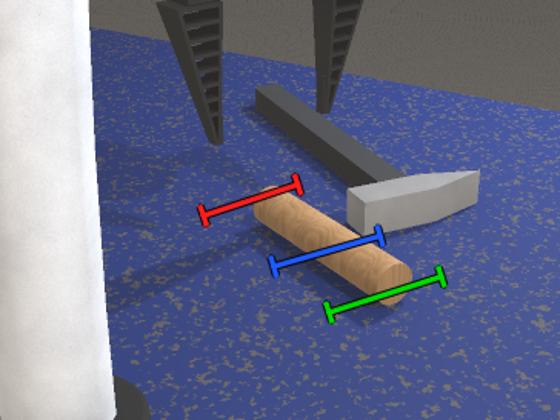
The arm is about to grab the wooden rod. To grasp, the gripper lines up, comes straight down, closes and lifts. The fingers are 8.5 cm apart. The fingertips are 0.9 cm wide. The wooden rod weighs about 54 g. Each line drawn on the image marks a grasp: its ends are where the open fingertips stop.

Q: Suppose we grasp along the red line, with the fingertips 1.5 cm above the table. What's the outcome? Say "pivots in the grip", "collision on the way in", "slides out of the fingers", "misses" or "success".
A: misses
